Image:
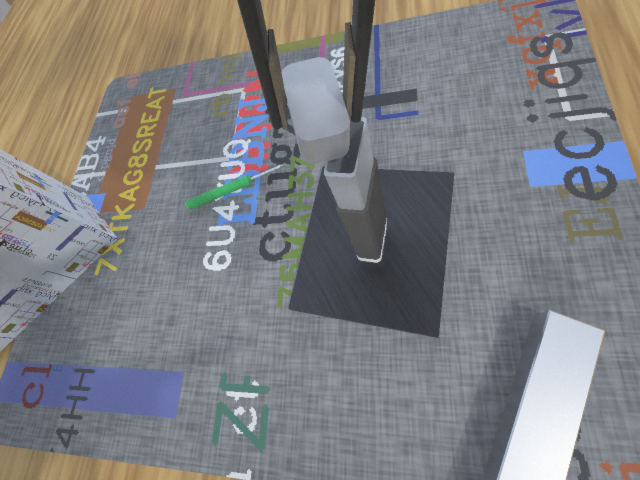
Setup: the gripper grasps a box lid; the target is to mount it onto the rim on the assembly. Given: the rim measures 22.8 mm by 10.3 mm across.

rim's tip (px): (345, 145)
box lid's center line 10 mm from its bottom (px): (315, 104)
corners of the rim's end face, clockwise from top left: (336, 117), (367, 117), (354, 177), (322, 175)
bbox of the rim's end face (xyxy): [322, 117, 367, 177]
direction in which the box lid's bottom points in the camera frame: [0.06, 0.30, 0.95]
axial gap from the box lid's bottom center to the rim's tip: 2.9 mm
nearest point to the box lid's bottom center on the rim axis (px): (343, 140)
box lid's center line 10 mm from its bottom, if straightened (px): (309, 102)
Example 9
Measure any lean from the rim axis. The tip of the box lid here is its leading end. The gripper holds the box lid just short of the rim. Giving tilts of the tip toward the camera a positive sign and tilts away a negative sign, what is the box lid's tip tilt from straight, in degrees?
-7°
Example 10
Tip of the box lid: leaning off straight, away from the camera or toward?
Away
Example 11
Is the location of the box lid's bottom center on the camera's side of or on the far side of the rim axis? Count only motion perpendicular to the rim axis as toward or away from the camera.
far side
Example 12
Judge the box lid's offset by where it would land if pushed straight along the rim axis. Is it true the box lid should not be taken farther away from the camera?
Yes
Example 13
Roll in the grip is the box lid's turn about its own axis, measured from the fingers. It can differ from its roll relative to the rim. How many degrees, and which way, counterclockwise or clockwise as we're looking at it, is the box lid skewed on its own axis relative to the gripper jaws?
10 degrees counterclockwise
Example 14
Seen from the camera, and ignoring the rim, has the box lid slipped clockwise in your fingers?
No
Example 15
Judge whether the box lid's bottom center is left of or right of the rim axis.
left
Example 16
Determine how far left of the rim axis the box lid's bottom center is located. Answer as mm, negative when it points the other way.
+6.4
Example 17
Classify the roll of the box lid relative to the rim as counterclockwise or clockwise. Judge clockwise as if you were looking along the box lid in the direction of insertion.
counterclockwise
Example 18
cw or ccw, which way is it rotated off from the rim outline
ccw
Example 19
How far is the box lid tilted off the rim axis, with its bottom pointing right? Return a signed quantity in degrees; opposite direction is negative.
-9
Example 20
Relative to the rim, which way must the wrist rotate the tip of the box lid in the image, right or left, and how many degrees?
Right, 9 degrees
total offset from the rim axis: 11.5 mm
